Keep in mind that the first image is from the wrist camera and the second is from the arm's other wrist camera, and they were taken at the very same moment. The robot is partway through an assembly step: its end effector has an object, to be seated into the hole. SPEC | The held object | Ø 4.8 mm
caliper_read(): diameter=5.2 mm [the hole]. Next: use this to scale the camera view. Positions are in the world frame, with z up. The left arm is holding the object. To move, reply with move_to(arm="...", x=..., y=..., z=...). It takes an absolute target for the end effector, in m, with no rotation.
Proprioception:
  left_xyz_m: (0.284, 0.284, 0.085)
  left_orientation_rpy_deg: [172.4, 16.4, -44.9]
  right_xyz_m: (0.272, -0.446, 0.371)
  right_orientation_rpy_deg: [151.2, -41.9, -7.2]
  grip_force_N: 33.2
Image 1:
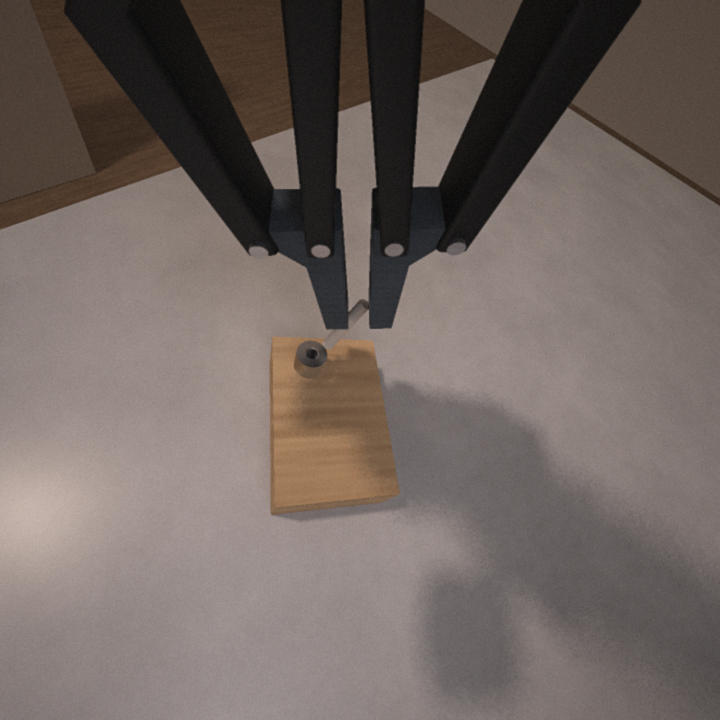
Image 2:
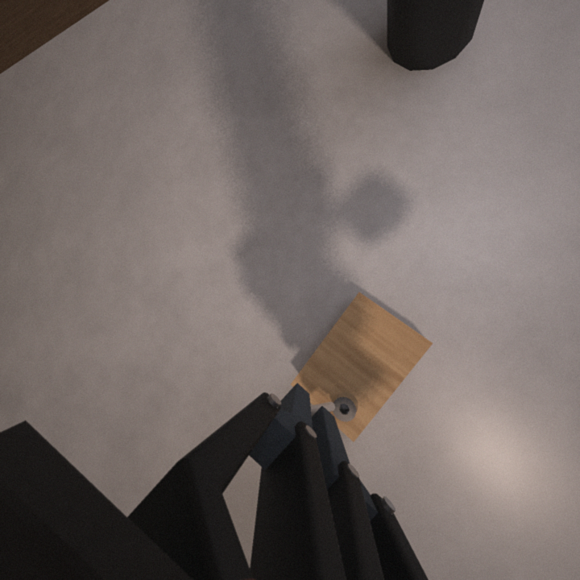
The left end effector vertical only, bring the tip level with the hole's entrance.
move_to(arm="left", x=0.284, y=0.284, z=0.083)
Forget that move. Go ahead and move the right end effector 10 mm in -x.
move_to(arm="right", x=0.262, y=-0.446, z=0.371)
